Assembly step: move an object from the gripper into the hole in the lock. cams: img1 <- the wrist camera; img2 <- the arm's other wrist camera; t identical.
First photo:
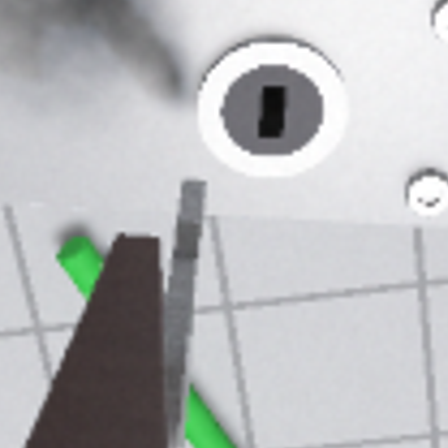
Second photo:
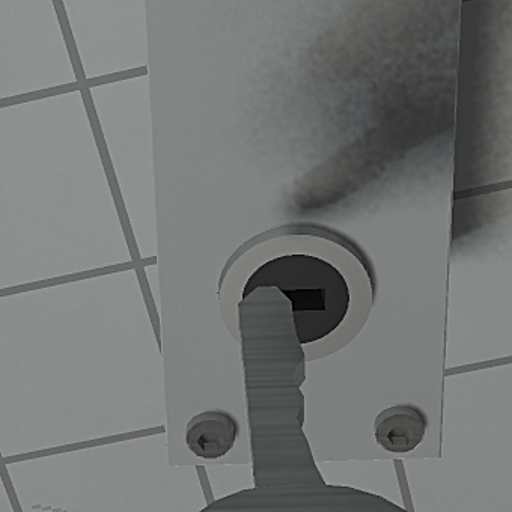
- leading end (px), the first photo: [194, 186]
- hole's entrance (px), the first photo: [272, 111]
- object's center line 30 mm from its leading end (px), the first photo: [174, 338]
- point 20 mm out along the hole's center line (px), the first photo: [278, 196]
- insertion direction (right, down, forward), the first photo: [0.01, -0.56, 0.83]
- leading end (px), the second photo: [267, 297]
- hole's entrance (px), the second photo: [295, 299]
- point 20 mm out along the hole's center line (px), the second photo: [314, 416]
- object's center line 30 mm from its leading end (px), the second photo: [294, 491]
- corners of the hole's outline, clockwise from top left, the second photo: [266, 290], [324, 288], [324, 309], [266, 311]
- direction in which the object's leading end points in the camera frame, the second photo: [0.02, -0.32, 0.95]
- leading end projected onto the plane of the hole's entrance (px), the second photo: [259, 236]
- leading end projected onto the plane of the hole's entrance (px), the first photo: [195, 138]

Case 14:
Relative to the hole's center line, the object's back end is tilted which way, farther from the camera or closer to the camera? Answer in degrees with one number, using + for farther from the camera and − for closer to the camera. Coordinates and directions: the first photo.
-0.2

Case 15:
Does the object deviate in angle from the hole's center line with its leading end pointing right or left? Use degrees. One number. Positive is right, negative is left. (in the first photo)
3.2

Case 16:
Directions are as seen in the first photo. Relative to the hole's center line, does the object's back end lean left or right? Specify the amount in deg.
left, 3.2°

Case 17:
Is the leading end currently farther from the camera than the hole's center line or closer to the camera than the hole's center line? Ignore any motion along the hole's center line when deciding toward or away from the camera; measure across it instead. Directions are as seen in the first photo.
farther

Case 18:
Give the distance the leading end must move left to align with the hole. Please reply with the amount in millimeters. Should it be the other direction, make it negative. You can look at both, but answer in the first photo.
-9.2

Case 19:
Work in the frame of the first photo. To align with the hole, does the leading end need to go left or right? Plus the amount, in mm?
right, 9.2 mm

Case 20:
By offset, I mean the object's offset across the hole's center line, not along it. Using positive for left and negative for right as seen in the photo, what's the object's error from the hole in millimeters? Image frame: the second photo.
+3.1 mm
